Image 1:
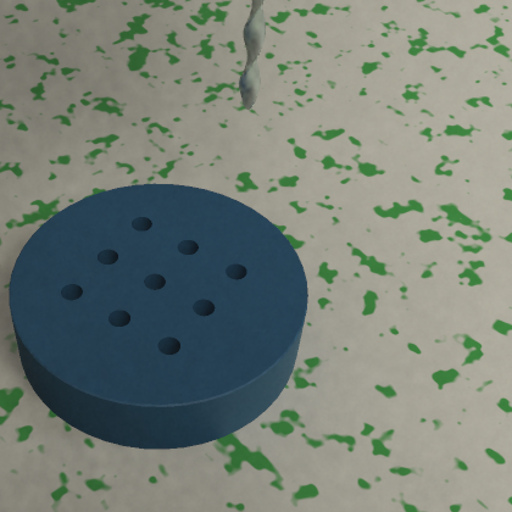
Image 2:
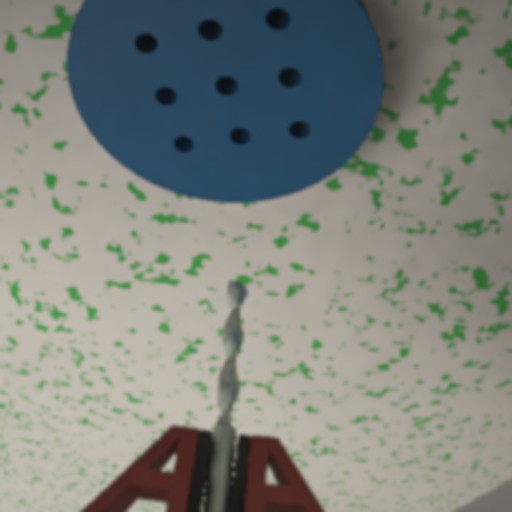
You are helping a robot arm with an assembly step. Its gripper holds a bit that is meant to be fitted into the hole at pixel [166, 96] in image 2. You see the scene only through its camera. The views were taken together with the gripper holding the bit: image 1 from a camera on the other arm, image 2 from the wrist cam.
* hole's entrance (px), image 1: (203, 307)
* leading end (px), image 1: (247, 103)
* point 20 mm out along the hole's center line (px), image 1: (208, 242)
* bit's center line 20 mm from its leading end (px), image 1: (256, 13)
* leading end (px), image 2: (237, 284)
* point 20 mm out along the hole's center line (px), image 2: (147, 147)
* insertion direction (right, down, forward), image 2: [0.14, -0.85, 0.50]
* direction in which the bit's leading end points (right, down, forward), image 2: [0.11, -0.86, 0.49]
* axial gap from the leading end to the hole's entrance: 29.2 mm
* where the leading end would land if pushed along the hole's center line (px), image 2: (247, 196)
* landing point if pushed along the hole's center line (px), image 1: (236, 207)
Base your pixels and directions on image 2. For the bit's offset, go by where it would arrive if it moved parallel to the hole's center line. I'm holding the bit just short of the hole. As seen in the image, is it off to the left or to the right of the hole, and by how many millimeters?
To the right, 23.5 mm
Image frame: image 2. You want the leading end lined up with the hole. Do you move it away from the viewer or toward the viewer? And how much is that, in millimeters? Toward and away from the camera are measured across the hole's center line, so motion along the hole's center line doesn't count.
toward, 24.3 mm
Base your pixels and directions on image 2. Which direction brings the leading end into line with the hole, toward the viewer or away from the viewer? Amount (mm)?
toward, 24.3 mm
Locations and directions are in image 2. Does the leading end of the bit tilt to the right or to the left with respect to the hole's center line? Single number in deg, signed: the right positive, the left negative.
-1
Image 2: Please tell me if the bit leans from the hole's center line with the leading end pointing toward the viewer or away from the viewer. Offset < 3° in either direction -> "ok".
ok
